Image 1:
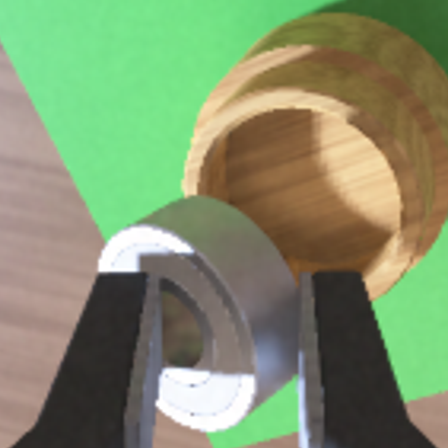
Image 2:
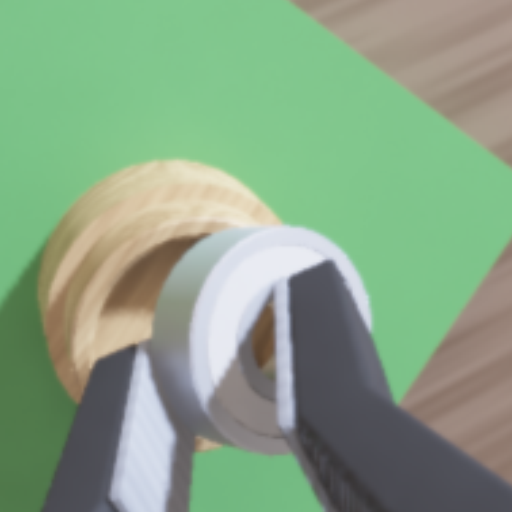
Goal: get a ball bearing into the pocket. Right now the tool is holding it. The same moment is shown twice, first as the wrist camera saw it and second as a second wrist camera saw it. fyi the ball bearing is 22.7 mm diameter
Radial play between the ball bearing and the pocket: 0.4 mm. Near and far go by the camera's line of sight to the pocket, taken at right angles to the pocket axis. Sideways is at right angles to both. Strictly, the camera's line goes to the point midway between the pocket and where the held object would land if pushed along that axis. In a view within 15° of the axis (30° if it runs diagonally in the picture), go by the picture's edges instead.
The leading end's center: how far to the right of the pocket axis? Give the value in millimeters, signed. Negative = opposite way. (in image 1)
-2.3
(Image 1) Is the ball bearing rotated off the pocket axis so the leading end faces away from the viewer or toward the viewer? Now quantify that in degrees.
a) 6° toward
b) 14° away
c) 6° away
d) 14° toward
d
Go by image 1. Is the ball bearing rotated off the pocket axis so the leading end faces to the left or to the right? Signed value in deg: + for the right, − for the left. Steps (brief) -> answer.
Leading end at (223, 295)
10 mm back along its center line: (156, 340)
If it were straight, that would be at (192, 347)
The difference has a component of 34.8 px to the left
At about 10.04 px/mm, that's 34.8 / 10.04 = 3.5 mm
Its back end leans asin(3.5 / 10) = 20° that way, so its leading end points to the right
Answer: 20
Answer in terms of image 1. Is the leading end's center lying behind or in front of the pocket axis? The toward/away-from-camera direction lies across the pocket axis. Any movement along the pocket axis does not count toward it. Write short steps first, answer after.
Image 1: leading end at (223, 295), pocket at (300, 205)
Image 2: leading end at (244, 334), pocket at (196, 337)
Let g be the gap along the axis, d the offset away from image 1's camera, and s the offset to the right in image 1
s ≈ -2.3 mm
In image 1 it looks 12.2 mm out along the axis: 0.51 g + 0.86 d + 0.01 s = 12.2
In image 2 it looks 2.4 mm out along the axis: 0.4 g - 0.82 d - 0.42 s = 2.4
Solving: g = 14.8 mm, d = 5.5 mm
Answer: behind
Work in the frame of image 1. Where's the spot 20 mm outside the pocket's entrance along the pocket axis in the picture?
(249, 294)
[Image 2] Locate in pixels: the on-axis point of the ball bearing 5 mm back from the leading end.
(271, 337)
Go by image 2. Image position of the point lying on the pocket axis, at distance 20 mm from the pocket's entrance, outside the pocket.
(235, 405)
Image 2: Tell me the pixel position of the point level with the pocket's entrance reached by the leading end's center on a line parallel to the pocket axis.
(215, 290)
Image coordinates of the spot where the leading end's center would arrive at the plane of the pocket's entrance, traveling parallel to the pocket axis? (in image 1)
(263, 230)
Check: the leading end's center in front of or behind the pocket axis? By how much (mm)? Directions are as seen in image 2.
in front, 3.7 mm
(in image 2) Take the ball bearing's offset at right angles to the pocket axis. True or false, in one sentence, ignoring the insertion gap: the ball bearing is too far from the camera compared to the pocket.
False, it is not too far from the camera.
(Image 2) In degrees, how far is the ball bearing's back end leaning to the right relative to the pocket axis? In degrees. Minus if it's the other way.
24
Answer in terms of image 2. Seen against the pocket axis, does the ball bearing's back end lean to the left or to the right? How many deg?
right, 24°
